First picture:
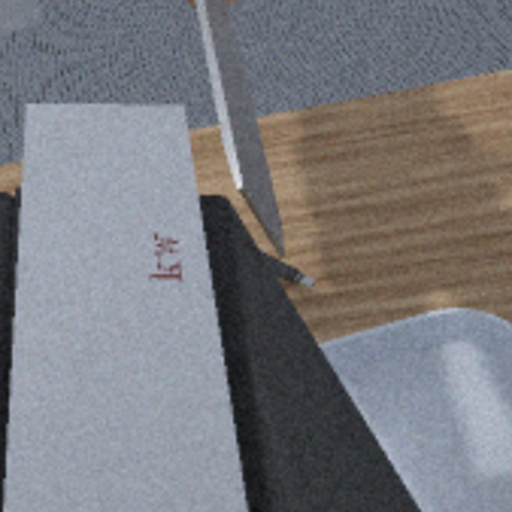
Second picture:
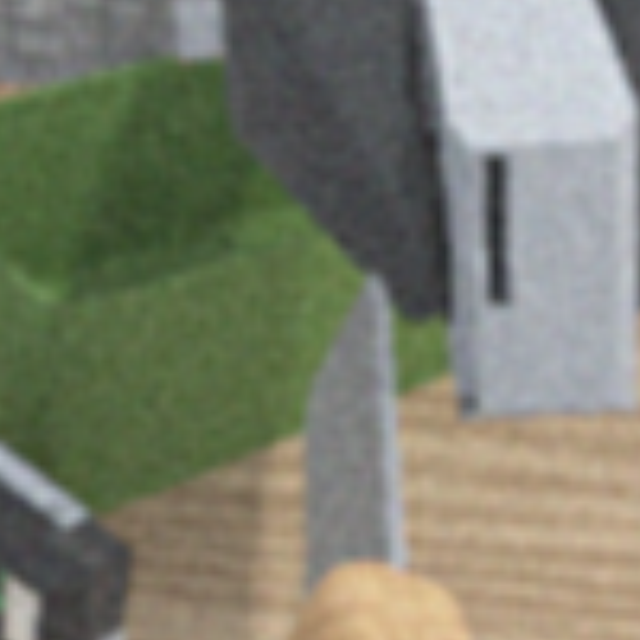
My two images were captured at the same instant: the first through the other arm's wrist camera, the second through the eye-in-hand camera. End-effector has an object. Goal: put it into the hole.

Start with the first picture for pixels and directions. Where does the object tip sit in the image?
(261, 223)
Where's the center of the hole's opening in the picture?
(142, 168)
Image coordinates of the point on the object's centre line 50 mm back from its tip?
(219, 33)
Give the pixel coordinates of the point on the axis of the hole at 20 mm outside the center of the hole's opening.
(134, 85)
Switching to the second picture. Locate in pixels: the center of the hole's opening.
(496, 232)
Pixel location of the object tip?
(345, 328)
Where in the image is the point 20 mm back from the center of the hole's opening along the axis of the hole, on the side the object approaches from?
(510, 301)
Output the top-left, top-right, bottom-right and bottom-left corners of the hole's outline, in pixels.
(482, 154), (507, 152), (511, 307), (486, 309)
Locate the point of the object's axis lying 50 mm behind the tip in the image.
(350, 534)
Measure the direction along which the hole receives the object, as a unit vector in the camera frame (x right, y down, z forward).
[0.03, -0.43, 0.90]
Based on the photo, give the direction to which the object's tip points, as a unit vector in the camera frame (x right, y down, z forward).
[0.03, -0.42, 0.91]
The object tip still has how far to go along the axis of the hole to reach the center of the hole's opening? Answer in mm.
1.0 mm
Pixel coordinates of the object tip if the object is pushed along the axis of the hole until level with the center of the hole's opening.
(345, 325)
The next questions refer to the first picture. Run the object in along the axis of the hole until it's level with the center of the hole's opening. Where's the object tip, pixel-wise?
(262, 227)
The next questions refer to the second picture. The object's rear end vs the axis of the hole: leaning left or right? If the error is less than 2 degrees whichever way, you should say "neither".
neither
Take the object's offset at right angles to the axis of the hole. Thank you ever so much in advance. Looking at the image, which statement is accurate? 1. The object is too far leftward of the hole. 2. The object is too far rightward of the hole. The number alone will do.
1
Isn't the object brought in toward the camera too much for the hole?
No
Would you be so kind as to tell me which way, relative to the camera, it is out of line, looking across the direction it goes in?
Away from the camera
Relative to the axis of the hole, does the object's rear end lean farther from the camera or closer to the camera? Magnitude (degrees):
closer, 0.5 degrees
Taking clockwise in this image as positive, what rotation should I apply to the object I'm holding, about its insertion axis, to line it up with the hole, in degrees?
-28.9°
